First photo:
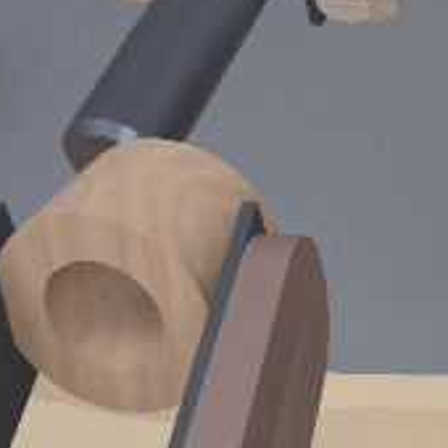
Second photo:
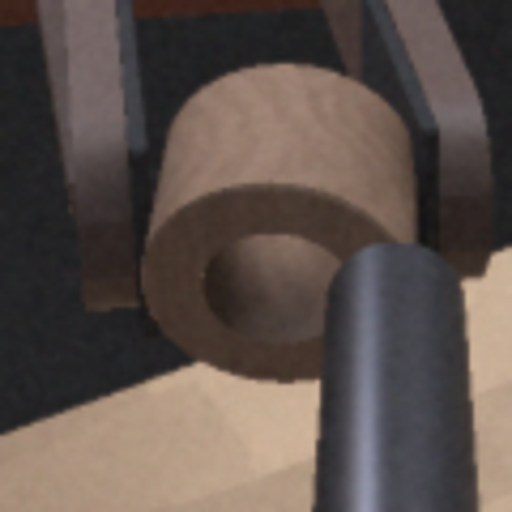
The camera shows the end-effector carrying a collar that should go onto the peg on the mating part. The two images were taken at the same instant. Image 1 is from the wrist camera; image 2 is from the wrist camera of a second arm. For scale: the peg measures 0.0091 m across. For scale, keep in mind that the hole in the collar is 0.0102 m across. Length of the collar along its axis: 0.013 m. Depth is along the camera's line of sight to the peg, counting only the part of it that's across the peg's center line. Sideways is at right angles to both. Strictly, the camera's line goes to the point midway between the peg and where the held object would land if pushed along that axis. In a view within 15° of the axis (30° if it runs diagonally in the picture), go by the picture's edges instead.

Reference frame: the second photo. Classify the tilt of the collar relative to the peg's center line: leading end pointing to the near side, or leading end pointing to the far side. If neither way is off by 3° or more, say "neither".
far side
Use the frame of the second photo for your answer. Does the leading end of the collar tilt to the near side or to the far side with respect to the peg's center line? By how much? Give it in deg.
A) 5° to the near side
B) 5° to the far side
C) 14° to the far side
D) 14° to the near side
C
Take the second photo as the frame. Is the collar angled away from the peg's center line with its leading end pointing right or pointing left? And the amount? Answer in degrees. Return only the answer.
left, 1°
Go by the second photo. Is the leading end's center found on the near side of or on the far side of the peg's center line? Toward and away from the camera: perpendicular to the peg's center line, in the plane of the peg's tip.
far side
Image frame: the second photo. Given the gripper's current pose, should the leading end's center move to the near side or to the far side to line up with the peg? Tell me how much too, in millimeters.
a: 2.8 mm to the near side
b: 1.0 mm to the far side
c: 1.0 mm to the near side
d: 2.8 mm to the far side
a
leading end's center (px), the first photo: (181, 235)
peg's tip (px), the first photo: (108, 166)
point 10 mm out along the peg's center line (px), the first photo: (59, 245)
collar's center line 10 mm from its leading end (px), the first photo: (124, 294)
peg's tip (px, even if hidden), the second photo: (395, 296)
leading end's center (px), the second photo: (276, 290)
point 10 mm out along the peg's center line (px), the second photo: (395, 228)
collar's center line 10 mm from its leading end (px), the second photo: (287, 196)
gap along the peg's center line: 5.1 mm
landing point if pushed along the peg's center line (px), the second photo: (272, 326)
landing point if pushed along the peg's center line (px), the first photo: (203, 195)
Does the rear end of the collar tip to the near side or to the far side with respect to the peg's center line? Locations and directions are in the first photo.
near side
